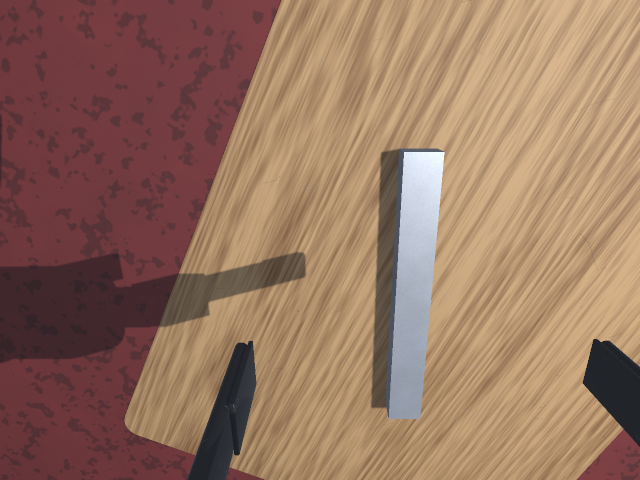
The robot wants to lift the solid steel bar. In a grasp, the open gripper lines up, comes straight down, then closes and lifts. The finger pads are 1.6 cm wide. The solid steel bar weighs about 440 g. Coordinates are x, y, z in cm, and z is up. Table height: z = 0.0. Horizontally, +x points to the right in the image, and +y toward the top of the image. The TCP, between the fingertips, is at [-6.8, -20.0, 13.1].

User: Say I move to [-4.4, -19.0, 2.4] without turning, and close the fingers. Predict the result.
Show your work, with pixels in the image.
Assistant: Open fingertips: [331, 223] and [514, 222]
Their height above the table: 2.4 cm
Way in: clear.
Between the pads: nothing. They close 0.9 cm short of it.
Answer: The fingers miss it, and close on air.
